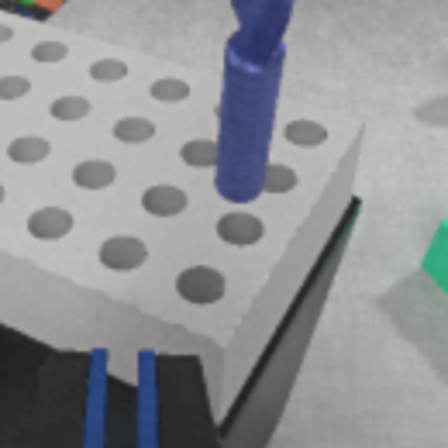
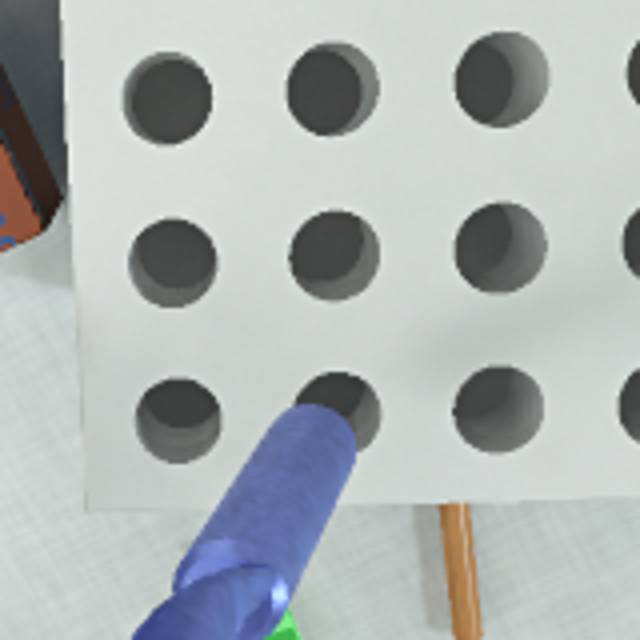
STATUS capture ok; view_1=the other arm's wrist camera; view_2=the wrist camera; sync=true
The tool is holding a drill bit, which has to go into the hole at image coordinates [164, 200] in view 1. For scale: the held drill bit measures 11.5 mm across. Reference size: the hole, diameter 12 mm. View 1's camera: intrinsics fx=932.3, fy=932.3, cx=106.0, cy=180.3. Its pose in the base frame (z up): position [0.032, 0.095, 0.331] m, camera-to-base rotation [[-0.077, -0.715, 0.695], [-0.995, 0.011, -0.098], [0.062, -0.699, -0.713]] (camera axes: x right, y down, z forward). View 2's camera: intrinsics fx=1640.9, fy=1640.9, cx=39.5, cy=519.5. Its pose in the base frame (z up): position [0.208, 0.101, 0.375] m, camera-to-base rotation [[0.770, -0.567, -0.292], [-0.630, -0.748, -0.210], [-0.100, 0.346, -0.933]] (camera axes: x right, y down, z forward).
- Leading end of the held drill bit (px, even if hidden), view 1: (238, 185)
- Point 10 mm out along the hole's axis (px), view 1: (164, 171)
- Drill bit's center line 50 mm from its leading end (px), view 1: (256, 40)
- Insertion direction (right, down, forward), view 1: [0.04, 0.74, 0.67]
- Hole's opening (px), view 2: (334, 256)
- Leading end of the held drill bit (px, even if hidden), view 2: (312, 446)
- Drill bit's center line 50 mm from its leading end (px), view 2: (224, 602)
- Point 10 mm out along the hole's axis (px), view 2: (339, 262)
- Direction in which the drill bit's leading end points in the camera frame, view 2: [0.32, -0.35, 0.88]
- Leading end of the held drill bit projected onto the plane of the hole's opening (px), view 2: (304, 420)
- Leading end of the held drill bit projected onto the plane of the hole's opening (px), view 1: (234, 239)
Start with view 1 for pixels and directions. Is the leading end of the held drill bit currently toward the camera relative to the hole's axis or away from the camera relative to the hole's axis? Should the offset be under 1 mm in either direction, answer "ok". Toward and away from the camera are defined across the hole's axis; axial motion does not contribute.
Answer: Toward
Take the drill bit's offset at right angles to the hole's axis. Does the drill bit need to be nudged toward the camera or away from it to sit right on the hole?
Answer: Away from it
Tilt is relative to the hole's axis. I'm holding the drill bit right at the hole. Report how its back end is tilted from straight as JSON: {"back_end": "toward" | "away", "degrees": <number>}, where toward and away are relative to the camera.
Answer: {"back_end": "toward", "degrees": 14.6}
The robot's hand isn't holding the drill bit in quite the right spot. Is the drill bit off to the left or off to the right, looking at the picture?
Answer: It's off to the right.
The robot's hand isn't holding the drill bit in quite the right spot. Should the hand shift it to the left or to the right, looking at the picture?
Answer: It should shift it to the left.
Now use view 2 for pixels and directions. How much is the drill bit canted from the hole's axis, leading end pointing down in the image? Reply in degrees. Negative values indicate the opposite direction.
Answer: -7.4
